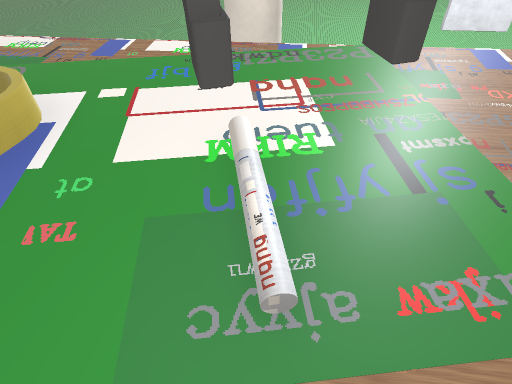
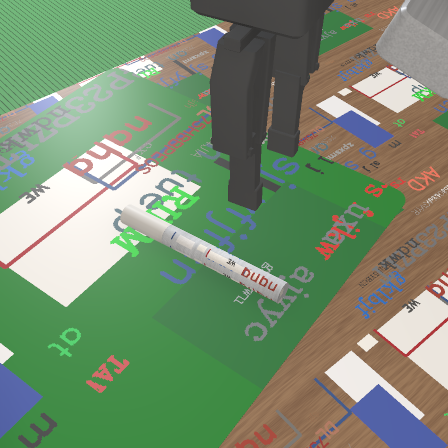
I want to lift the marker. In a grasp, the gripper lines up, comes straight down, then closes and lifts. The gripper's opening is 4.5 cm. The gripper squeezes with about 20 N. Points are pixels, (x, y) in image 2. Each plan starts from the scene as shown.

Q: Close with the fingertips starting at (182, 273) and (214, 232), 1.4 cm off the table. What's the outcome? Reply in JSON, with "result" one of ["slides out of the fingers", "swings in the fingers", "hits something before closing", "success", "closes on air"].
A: {"result": "slides out of the fingers"}

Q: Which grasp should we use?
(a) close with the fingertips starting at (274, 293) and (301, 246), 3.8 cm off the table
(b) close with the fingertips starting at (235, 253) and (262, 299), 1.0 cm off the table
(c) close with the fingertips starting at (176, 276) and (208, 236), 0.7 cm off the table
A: (c)

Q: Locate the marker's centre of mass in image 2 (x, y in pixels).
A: (200, 250)

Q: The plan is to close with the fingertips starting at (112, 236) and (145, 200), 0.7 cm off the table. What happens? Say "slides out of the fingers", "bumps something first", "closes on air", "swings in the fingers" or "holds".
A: holds

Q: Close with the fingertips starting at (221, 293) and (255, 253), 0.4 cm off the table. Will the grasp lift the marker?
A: Yes

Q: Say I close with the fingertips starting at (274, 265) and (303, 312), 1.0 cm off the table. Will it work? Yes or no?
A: No

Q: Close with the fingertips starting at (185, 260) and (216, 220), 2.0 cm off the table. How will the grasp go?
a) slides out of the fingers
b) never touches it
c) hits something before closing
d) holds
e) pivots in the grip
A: b

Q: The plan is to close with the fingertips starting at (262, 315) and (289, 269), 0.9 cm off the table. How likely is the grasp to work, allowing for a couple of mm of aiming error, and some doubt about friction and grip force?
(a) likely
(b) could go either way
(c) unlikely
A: b
